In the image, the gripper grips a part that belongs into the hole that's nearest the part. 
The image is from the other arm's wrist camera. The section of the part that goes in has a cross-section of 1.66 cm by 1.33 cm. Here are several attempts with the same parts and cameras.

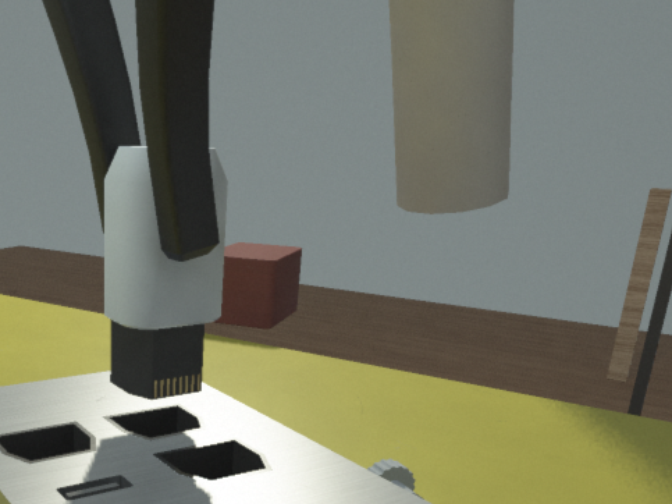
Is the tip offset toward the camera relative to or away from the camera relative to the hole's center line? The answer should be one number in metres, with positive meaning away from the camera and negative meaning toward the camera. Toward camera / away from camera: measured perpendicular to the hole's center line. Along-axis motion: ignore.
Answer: 0.000

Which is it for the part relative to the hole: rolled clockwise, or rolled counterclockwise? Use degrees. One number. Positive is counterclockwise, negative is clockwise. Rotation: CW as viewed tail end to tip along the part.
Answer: 0

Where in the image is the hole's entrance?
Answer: [159, 421]

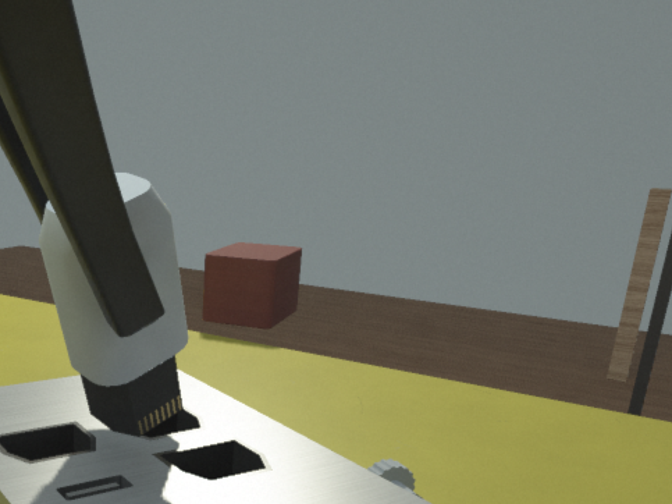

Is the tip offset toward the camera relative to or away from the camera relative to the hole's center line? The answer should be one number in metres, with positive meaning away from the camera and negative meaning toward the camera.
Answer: -0.002

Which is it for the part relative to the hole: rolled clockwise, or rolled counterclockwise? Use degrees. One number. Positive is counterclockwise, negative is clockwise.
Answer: 9

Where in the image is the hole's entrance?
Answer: [159, 421]

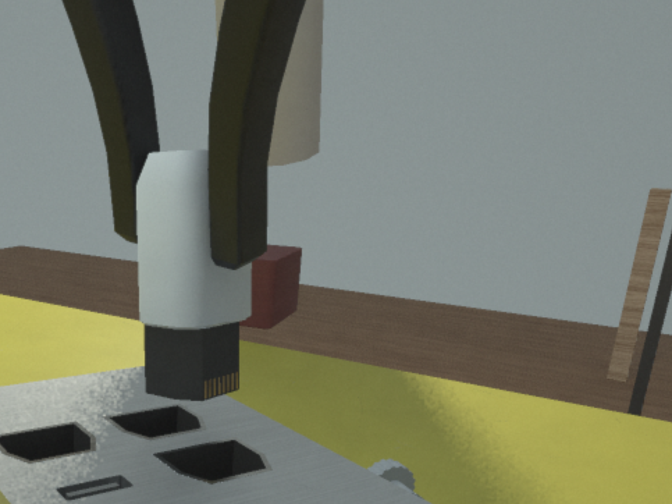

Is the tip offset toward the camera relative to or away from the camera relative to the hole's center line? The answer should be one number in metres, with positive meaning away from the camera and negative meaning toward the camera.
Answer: 0.001

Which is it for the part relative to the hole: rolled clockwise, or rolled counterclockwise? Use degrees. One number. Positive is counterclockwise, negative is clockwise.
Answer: 17

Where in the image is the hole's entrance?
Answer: [159, 421]
